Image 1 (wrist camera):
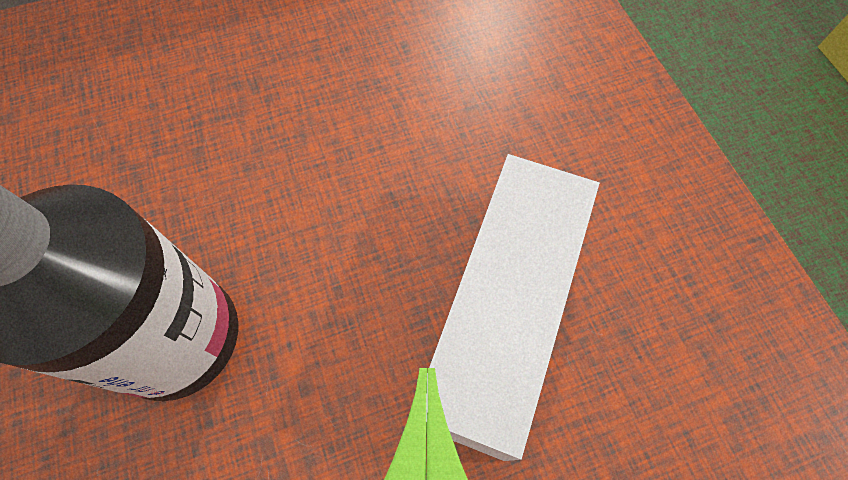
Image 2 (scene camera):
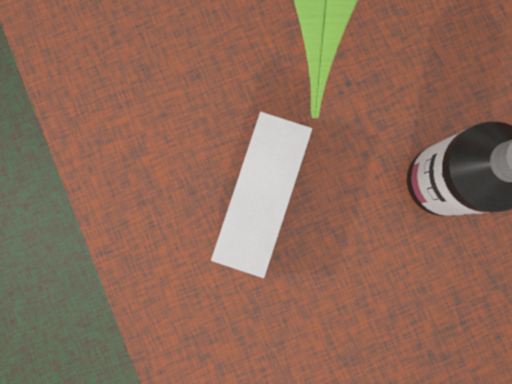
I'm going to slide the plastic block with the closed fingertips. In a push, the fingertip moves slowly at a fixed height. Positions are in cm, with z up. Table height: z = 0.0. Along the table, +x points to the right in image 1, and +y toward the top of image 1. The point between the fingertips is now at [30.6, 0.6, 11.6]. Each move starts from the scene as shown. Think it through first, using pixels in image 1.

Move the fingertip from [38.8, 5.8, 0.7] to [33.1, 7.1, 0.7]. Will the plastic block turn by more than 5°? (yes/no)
Center of mass: [506, 304]
Path: [584, 309] to [473, 284]
Looking along the push, its line passes 1.3 cm right of the center of mass.
Pushing on the right turns it counterclockwise.
Answer: yes

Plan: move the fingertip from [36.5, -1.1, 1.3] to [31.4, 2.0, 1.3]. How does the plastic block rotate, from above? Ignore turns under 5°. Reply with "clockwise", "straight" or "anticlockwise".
Center of mass: [506, 304]
Path: [556, 452] to [443, 383]
Looking along the push, its line passes 4.6 cm left of the center of mass.
Pushing on the left turns it clockwise.
Answer: clockwise
